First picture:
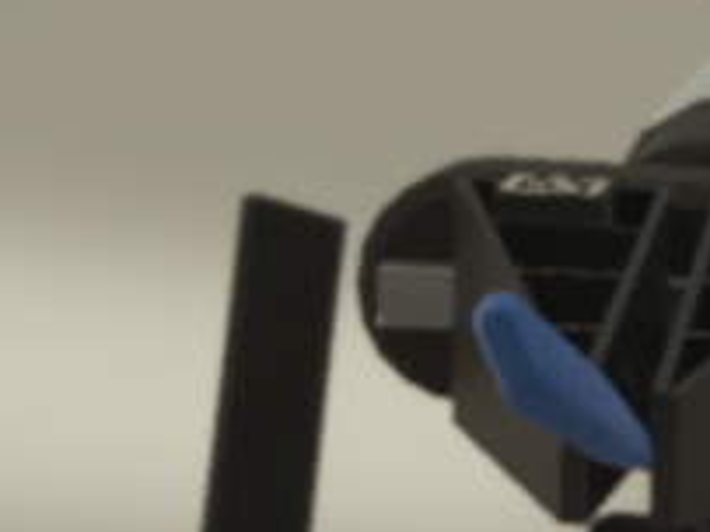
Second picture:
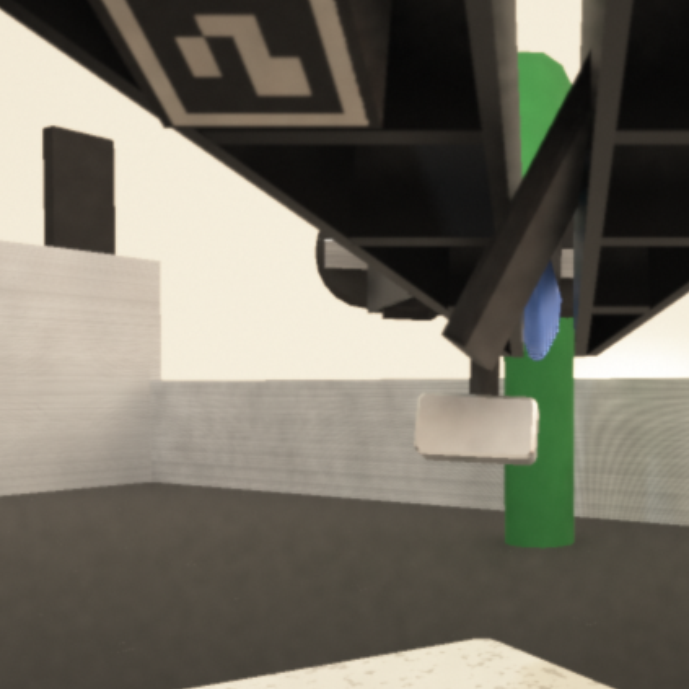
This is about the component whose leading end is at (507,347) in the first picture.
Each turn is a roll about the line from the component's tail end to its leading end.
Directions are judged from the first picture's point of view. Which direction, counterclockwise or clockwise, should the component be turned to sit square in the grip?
Clockwise

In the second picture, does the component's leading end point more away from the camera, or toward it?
Away
